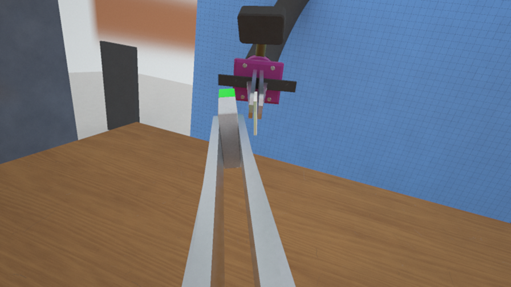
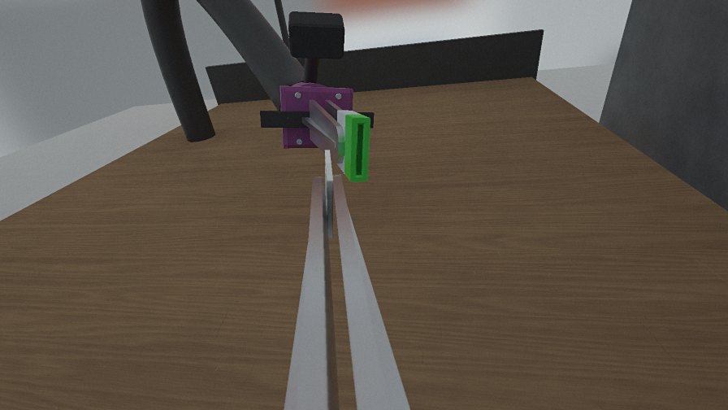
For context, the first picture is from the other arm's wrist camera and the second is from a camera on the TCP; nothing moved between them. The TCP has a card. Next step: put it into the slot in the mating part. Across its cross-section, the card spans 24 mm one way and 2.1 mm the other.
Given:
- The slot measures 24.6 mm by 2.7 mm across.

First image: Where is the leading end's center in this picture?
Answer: (255, 118)
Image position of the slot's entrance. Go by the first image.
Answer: (228, 113)
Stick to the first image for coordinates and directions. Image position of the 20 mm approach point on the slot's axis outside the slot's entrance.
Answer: (228, 101)
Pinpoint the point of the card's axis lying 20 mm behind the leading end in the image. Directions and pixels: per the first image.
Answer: (255, 110)
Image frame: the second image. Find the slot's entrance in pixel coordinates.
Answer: (360, 150)
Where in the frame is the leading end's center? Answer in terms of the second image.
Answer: (327, 175)
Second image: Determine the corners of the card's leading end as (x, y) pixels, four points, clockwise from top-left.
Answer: (324, 149), (329, 149), (330, 199), (325, 199)
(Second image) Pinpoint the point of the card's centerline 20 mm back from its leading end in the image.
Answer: (329, 195)
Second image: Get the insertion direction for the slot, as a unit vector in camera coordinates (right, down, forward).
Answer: [-0.27, -0.36, 0.90]
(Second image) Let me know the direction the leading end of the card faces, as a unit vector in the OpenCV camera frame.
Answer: [-0.13, -0.48, 0.87]
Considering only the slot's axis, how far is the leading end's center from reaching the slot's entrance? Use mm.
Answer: 8.7 mm
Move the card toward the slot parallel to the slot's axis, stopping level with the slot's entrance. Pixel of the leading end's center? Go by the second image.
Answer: (324, 170)
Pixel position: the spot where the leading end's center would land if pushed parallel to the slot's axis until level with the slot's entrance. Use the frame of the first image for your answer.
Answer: (256, 124)
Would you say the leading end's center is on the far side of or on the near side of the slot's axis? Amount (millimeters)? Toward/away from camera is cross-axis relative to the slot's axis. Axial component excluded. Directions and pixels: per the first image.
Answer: 10.8 mm to the far side
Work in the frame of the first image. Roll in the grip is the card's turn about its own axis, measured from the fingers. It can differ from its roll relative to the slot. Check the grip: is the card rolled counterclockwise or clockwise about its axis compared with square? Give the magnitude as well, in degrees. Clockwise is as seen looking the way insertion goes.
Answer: 5° clockwise
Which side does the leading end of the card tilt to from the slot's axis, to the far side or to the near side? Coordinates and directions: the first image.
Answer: Near side
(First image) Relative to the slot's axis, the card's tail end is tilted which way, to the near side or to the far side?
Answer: Far side
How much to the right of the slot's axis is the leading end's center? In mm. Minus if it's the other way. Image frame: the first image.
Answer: 16.0
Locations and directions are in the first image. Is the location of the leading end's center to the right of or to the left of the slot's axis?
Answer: Right
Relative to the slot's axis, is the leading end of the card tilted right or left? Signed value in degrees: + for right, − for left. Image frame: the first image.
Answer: -7
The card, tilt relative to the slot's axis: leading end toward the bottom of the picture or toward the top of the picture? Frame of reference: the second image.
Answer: Up
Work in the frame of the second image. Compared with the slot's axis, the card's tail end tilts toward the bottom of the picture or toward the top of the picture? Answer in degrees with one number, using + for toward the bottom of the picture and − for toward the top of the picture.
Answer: 7
